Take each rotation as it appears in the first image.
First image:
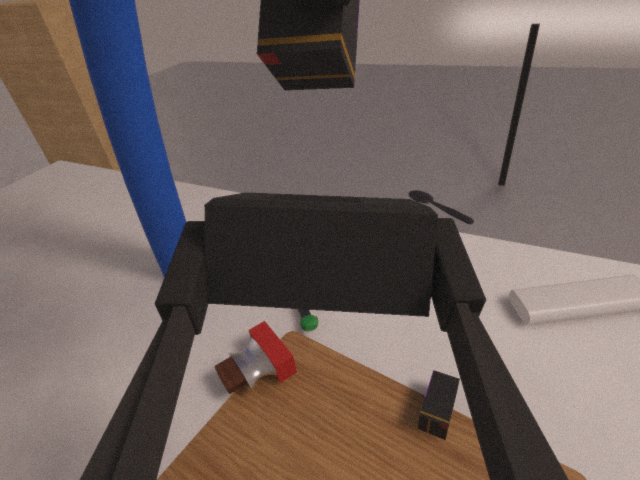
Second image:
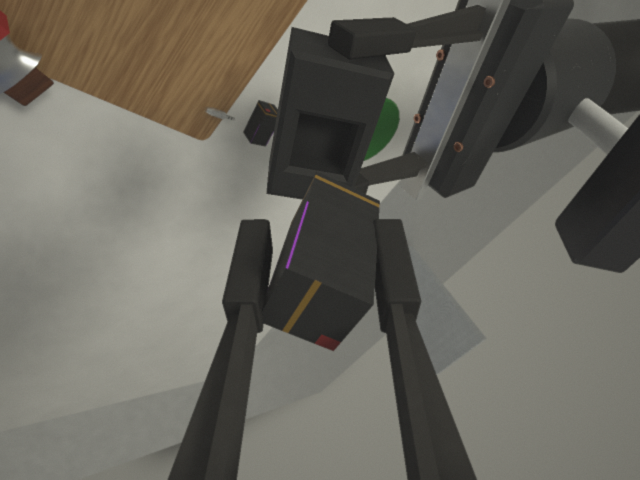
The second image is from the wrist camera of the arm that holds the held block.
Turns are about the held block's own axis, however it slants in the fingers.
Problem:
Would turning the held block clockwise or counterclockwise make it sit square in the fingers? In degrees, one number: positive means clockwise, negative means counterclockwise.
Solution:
+24.0
